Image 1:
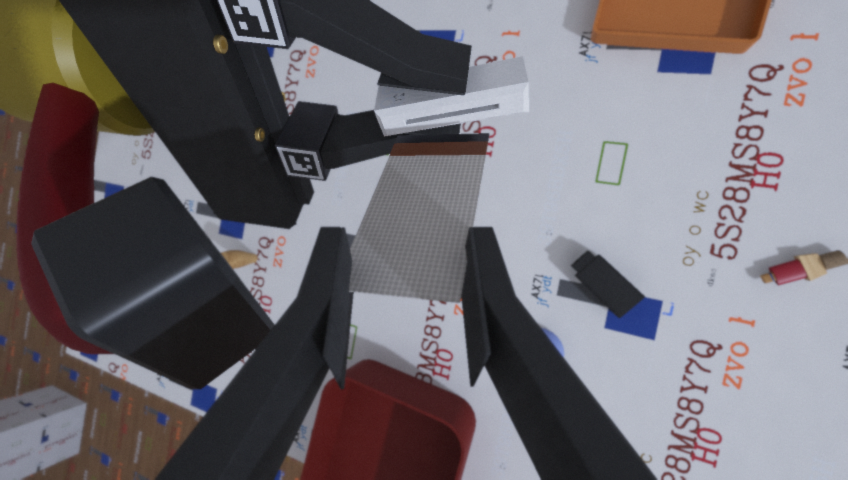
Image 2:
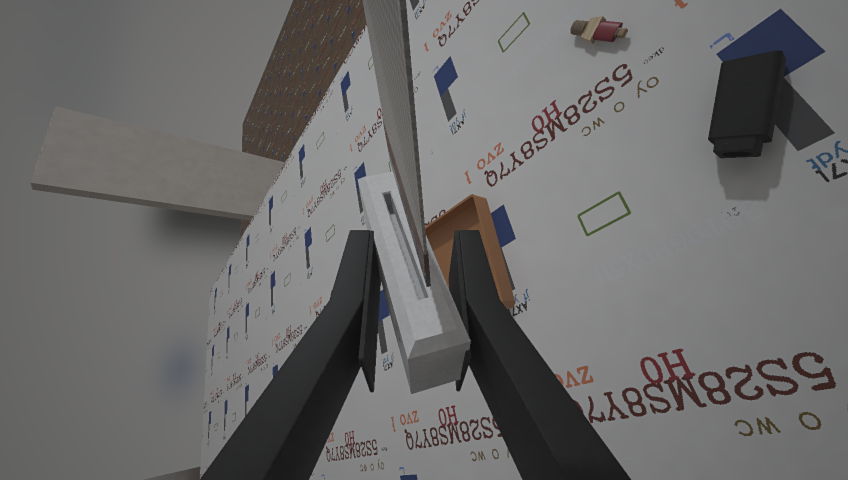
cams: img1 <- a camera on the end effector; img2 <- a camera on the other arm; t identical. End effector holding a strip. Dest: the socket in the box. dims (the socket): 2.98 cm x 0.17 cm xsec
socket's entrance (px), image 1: (450, 115)
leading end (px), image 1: (442, 135)
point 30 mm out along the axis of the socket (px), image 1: (451, 185)
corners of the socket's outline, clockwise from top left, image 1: (404, 120), (498, 104), (498, 109), (405, 125)
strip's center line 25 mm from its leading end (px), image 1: (424, 192)
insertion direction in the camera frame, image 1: [0.04, -0.81, 0.58]
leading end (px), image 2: (407, 216)
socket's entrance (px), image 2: (402, 238)
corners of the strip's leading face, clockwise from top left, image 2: (390, 163), (393, 162), (430, 283), (425, 284)
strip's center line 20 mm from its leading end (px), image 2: (395, 127)
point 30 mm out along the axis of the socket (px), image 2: (391, 91)
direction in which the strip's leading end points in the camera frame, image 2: [0.05, 0.56, 0.83]
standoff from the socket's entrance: 8.1 mm
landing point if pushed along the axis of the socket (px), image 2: (409, 247)
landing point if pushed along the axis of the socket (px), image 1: (442, 118)
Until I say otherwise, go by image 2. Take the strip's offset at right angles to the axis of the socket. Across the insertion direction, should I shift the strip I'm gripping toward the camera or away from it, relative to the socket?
I should shift it away from the camera.
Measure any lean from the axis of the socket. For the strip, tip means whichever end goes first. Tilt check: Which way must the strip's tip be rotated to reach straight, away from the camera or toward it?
The tip must be rotated 10° toward the camera.
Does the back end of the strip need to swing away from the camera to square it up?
Yes
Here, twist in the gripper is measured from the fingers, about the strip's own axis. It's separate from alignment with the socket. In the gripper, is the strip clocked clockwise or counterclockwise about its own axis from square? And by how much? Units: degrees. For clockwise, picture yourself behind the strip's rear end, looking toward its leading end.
13 deg counterclockwise
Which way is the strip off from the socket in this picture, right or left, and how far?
Right, 1.3 mm
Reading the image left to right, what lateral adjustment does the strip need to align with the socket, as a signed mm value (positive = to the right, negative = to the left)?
-1.3 mm
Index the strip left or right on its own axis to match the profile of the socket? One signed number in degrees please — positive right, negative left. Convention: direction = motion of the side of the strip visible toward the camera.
2
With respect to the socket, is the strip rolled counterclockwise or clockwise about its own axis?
clockwise
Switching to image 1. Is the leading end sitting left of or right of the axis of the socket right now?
left
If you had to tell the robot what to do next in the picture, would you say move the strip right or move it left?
I'd say move it right.
